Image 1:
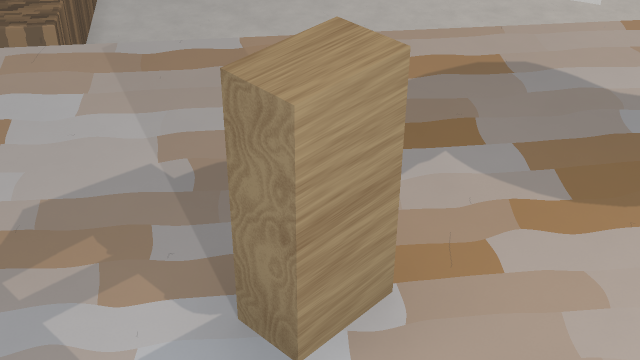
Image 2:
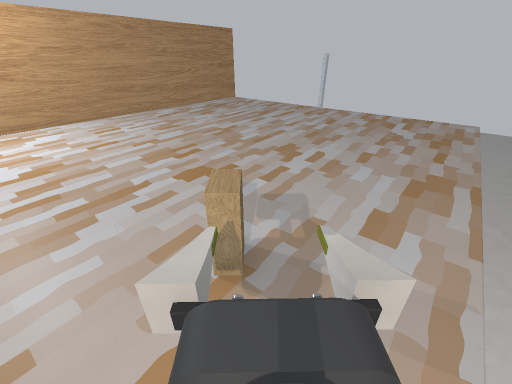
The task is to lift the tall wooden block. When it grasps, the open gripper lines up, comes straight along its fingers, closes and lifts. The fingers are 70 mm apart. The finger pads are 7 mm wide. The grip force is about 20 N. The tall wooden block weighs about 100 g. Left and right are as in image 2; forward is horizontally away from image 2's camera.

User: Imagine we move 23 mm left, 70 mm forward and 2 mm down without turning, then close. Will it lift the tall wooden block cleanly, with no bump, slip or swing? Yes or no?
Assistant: Yes
